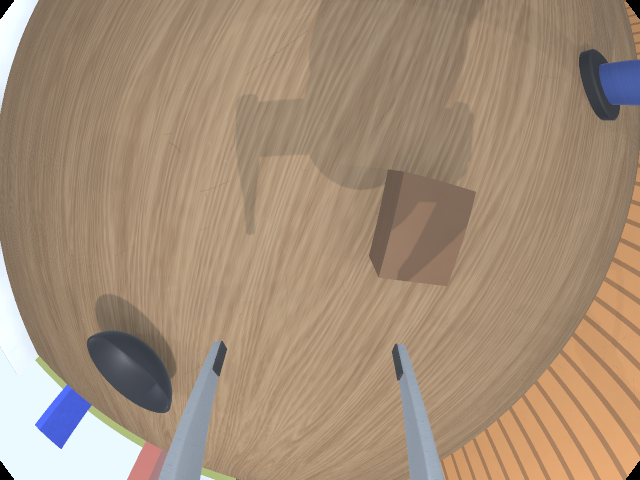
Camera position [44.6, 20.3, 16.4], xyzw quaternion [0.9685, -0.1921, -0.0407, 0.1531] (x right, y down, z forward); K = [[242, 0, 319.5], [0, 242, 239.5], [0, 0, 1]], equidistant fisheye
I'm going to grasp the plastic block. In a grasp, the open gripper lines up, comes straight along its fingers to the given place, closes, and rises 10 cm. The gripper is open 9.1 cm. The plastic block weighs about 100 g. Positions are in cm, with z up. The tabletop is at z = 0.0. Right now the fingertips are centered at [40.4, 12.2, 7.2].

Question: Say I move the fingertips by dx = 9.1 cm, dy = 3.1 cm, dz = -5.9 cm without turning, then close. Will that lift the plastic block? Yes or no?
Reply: Yes
